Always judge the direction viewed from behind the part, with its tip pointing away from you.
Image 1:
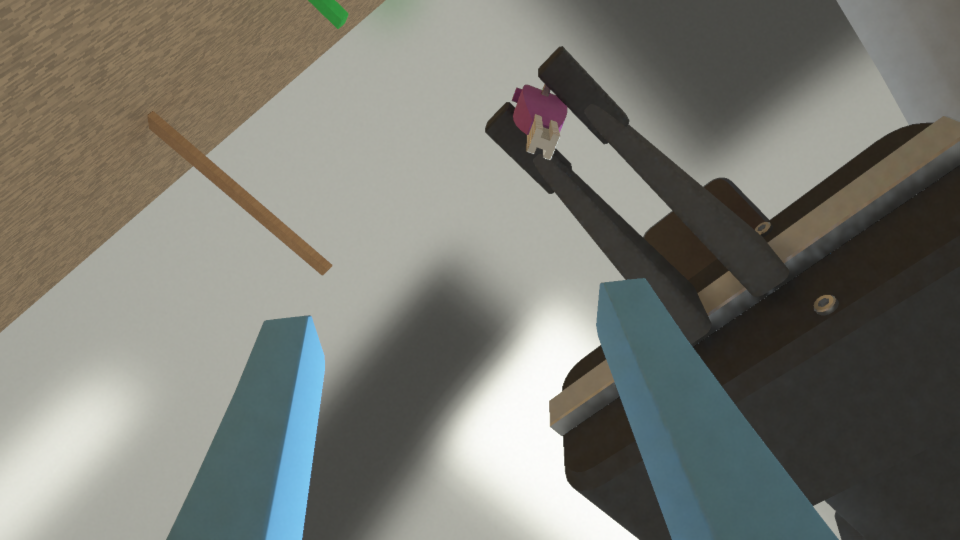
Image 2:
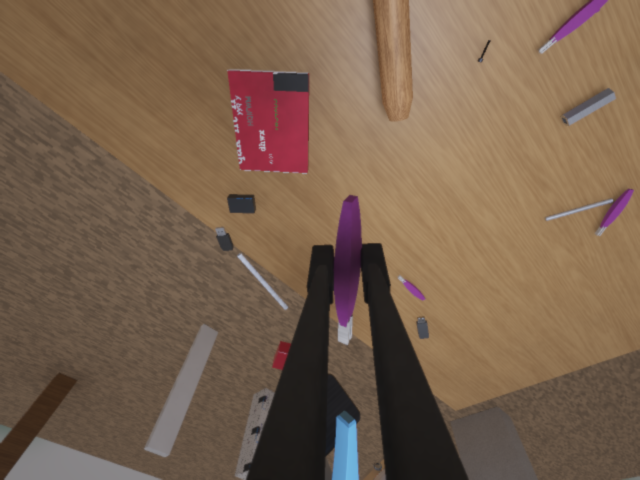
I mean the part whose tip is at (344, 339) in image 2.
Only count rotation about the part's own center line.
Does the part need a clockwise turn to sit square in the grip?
No

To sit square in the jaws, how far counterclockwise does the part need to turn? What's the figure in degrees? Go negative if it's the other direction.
24
